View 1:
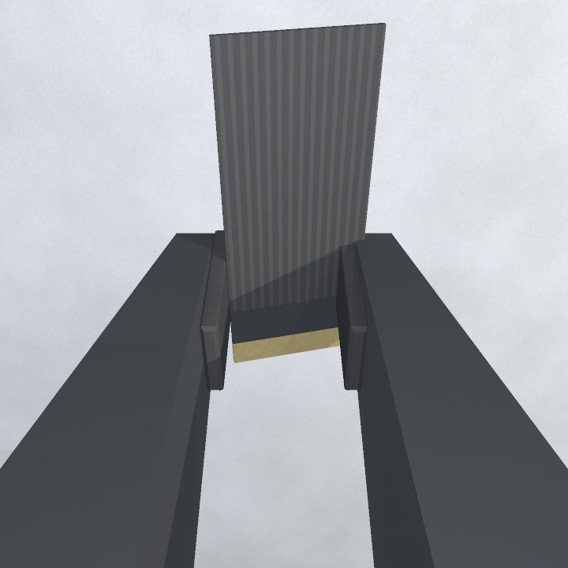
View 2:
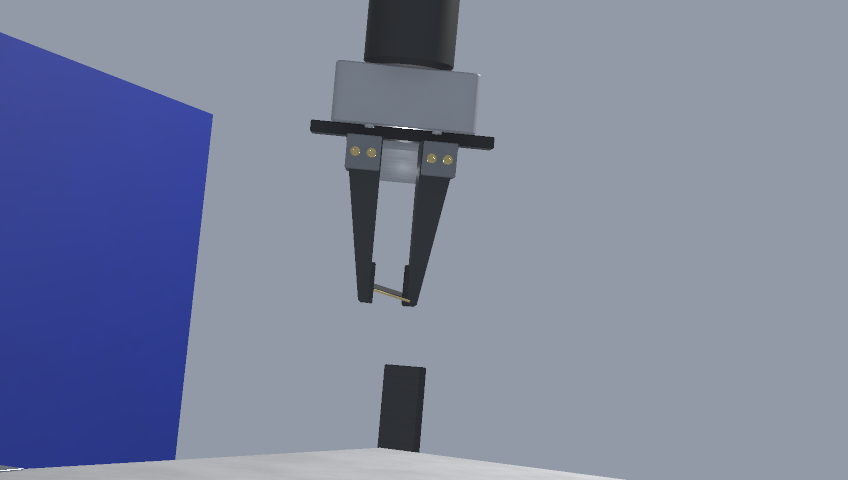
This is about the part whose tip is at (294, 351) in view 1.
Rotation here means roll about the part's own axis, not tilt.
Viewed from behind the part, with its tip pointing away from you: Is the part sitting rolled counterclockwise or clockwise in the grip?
Counterclockwise
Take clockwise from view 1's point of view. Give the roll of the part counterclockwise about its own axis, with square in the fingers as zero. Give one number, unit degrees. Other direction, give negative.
13
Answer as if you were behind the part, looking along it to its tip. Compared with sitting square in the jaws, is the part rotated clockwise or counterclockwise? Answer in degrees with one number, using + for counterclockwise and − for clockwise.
13
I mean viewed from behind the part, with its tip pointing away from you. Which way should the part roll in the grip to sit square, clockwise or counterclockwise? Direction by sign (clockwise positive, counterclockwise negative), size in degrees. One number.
13
